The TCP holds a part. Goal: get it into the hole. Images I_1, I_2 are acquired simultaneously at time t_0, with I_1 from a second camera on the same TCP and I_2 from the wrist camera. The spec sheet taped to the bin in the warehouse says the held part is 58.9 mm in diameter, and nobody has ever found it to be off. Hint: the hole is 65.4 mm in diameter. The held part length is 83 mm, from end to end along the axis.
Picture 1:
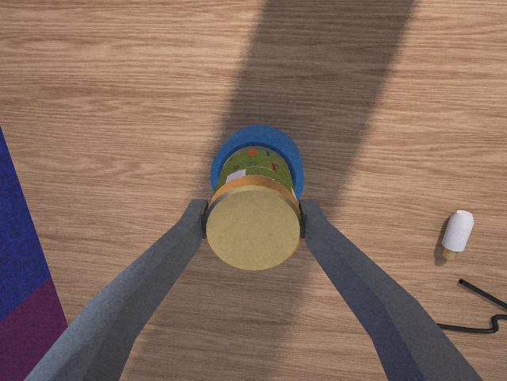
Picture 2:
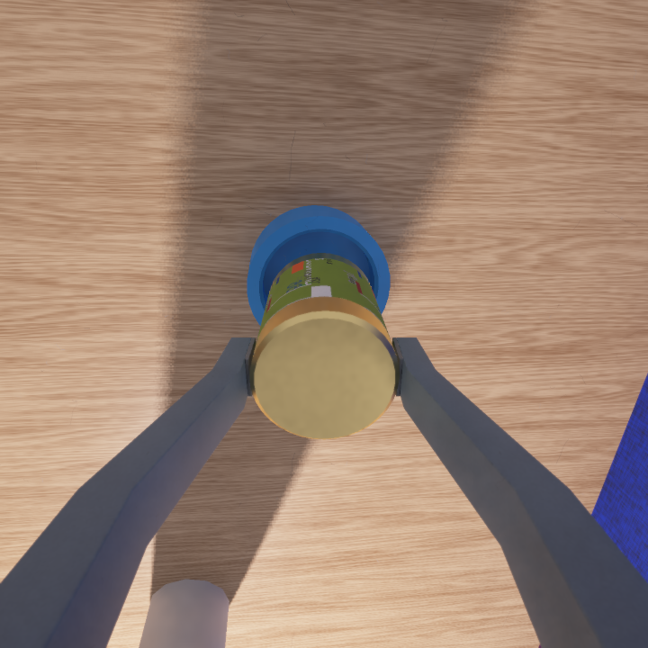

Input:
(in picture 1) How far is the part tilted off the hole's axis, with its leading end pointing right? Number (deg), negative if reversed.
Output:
-5

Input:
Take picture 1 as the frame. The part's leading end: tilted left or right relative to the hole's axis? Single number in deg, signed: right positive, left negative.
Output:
-5

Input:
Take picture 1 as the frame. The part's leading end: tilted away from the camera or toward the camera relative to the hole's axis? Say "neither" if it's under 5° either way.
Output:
neither

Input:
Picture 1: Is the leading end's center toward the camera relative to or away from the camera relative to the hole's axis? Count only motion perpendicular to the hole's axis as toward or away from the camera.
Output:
Toward

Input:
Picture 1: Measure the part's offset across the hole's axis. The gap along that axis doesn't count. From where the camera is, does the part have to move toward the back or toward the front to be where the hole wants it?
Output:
back
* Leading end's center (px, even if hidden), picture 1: (255, 179)
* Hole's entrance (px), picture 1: (256, 180)
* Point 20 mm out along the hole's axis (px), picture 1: (253, 189)
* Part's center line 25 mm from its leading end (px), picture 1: (254, 191)
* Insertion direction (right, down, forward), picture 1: [0.11, -0.41, 0.90]
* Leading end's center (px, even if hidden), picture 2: (321, 302)
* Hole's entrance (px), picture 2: (319, 288)
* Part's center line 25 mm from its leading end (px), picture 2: (321, 321)
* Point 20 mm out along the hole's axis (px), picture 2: (323, 301)
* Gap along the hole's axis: 9 mm
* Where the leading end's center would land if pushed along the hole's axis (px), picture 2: (319, 297)
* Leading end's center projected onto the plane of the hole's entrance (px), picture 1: (256, 175)
